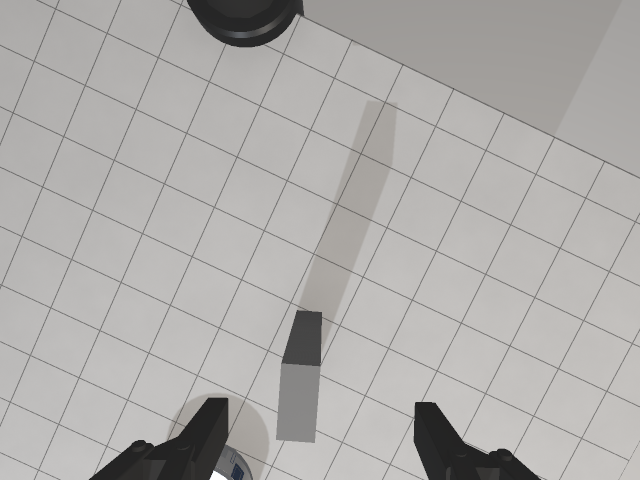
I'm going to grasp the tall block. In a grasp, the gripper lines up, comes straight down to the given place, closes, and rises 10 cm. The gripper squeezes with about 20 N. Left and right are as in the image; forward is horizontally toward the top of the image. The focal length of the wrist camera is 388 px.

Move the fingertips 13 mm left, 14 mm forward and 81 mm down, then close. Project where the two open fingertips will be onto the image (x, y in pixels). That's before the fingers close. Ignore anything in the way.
[239, 332] and [365, 335]

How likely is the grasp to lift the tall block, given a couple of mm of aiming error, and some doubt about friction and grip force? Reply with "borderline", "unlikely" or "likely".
likely

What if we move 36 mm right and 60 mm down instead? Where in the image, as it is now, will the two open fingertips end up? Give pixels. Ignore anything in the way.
[313, 366] and [451, 369]

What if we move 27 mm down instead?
[241, 390] and [402, 394]

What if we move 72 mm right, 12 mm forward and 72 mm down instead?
[372, 340] and [504, 343]
